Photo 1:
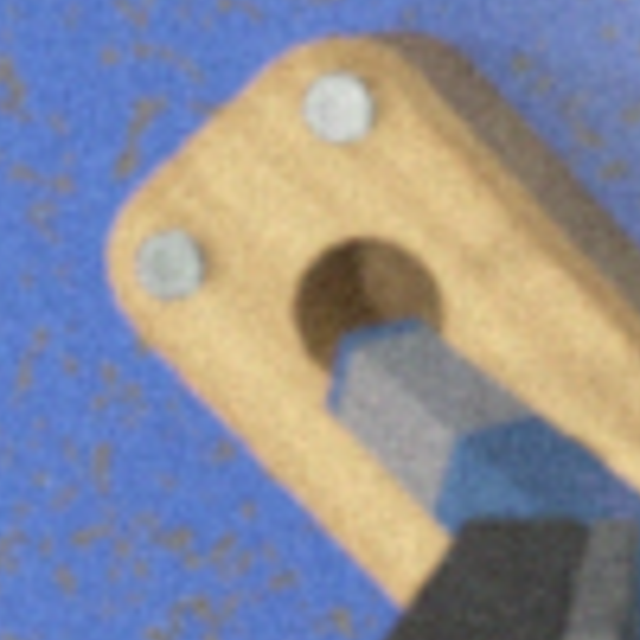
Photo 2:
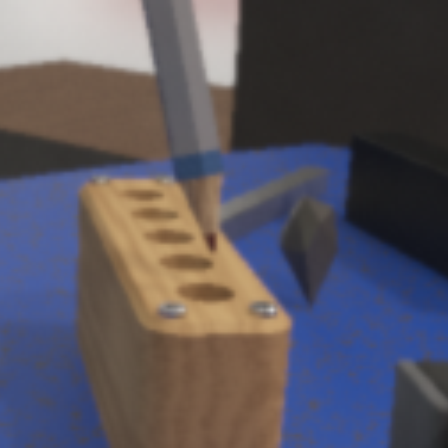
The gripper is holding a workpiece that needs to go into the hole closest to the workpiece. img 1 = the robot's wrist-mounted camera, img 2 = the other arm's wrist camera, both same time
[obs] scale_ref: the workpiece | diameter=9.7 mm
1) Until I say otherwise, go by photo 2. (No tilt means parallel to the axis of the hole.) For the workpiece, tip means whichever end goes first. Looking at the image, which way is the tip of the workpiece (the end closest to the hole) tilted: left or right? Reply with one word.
right
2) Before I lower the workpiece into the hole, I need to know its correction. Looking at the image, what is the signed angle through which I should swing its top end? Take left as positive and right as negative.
-14°
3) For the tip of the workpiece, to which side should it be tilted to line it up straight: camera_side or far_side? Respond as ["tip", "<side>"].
["tip", "far_side"]
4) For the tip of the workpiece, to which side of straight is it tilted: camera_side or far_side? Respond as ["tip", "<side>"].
["tip", "camera_side"]
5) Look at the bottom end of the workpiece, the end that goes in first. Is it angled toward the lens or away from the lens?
toward
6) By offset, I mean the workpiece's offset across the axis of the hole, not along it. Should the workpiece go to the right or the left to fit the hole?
It should go to the left.
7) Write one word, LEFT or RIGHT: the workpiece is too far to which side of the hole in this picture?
RIGHT
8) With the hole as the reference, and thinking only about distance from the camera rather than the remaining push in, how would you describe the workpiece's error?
Further from the camera than the target
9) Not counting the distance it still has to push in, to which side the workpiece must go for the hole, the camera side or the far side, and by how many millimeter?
To the camera side, 2 mm.
